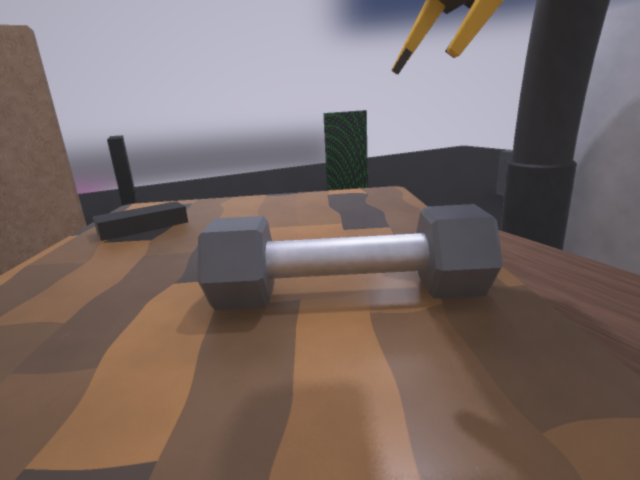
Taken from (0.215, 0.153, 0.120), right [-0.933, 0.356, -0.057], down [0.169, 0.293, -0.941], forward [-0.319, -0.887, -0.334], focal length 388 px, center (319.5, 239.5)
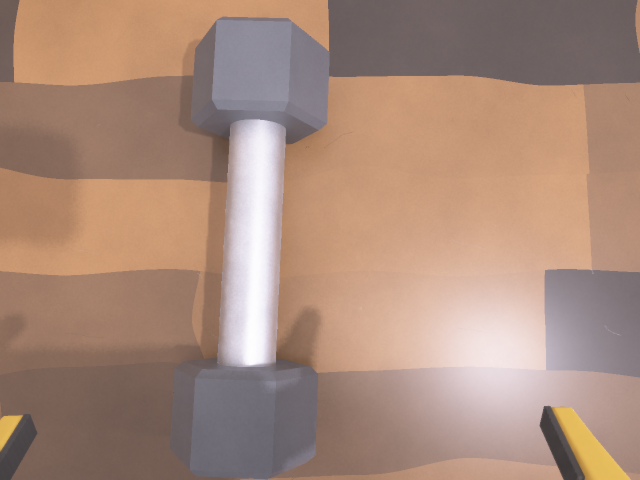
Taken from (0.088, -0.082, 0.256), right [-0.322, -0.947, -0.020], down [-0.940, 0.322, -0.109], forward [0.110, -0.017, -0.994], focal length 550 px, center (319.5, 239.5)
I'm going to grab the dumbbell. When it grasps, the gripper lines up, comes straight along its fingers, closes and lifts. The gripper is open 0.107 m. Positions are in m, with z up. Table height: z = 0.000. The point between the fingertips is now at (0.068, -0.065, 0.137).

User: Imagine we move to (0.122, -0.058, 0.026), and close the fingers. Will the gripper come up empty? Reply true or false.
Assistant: false

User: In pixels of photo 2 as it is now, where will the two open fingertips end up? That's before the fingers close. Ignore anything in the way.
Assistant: (123, 245) and (376, 240)

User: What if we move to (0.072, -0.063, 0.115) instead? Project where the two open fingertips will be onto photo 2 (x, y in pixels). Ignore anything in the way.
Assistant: (69, 388) and (491, 381)
